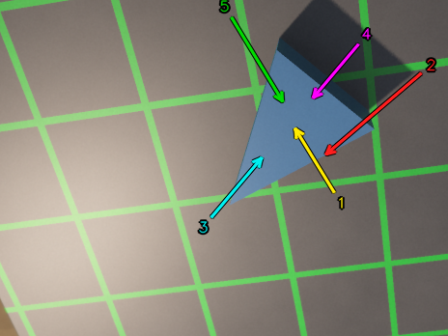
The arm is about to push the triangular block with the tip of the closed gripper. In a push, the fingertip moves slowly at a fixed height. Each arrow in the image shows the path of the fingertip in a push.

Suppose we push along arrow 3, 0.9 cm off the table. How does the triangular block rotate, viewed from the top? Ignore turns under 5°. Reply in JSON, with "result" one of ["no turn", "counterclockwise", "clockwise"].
{"result": "no turn"}
